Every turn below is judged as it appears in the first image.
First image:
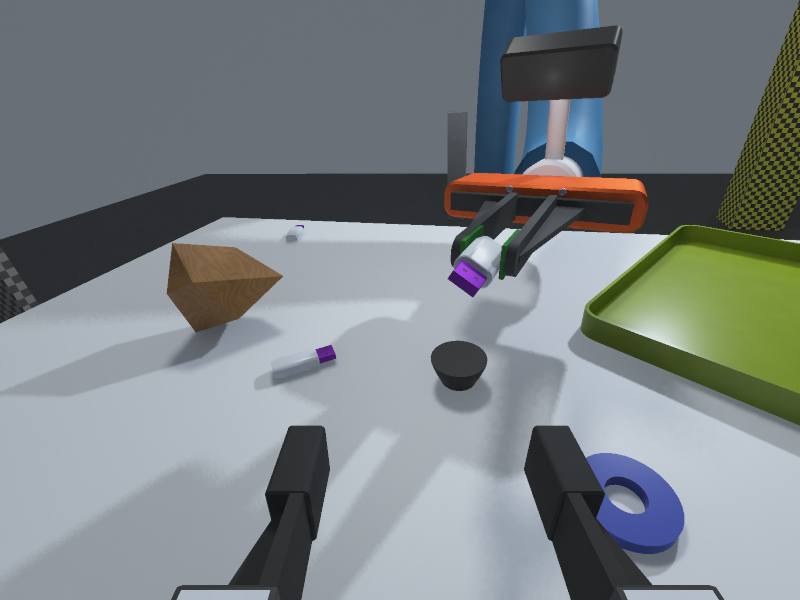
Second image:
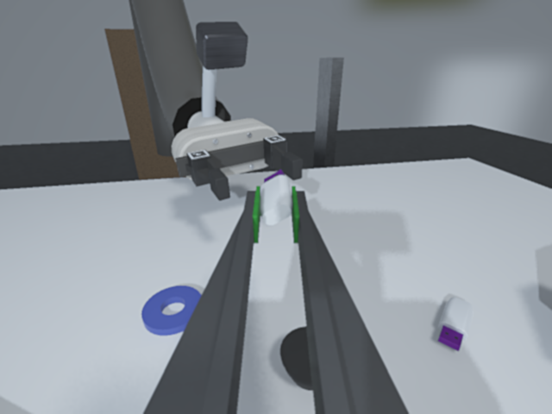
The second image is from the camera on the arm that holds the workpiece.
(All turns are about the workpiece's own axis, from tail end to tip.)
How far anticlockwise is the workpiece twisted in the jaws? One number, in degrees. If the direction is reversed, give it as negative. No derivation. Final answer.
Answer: -30
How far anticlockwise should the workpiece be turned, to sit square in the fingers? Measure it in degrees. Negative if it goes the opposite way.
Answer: 30
